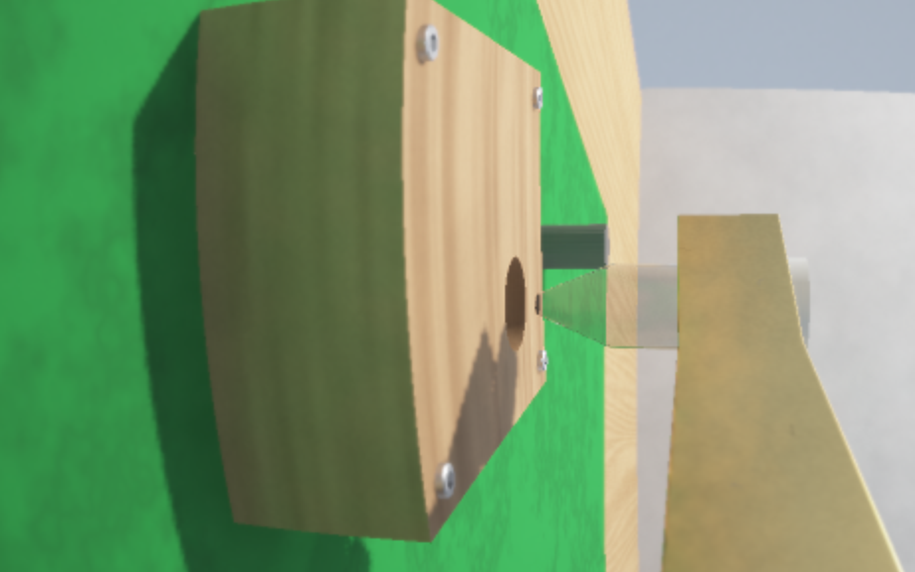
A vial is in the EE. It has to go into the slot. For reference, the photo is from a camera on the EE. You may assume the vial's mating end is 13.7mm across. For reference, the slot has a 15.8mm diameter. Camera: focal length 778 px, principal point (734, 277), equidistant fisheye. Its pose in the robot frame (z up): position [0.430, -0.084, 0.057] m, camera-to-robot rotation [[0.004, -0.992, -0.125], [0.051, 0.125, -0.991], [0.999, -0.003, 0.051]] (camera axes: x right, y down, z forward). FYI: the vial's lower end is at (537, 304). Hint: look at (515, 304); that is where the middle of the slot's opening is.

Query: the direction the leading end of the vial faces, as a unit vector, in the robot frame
[0.01, -0.05, -1.00]
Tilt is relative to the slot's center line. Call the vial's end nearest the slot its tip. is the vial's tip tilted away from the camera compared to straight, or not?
yes
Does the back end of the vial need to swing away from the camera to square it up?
Yes
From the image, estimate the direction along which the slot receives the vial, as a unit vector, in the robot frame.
[0.00, 0.00, -1.00]
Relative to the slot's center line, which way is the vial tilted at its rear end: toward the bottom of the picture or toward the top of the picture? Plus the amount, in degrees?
1° down
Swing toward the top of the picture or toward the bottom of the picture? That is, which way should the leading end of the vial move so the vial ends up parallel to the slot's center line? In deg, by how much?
1° down
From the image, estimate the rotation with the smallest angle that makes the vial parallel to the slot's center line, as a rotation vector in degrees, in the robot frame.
[3, 1, 0]
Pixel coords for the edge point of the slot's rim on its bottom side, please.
(516, 351)
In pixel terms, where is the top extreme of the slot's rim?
(516, 256)
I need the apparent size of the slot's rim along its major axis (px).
95
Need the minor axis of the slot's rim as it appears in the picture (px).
21
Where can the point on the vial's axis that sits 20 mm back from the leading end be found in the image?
(657, 306)
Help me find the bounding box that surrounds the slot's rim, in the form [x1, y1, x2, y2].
[504, 256, 526, 351]
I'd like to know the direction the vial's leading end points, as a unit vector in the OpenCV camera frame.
[-1.00, -0.02, 0.00]
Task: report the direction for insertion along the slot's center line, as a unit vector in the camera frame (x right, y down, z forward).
[-1.00, 0.00, -0.05]
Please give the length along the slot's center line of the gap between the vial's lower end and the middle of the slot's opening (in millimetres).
4
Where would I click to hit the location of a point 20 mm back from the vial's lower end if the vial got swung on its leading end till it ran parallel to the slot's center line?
(657, 304)
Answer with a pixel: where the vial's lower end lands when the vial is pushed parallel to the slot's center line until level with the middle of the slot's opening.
(515, 304)
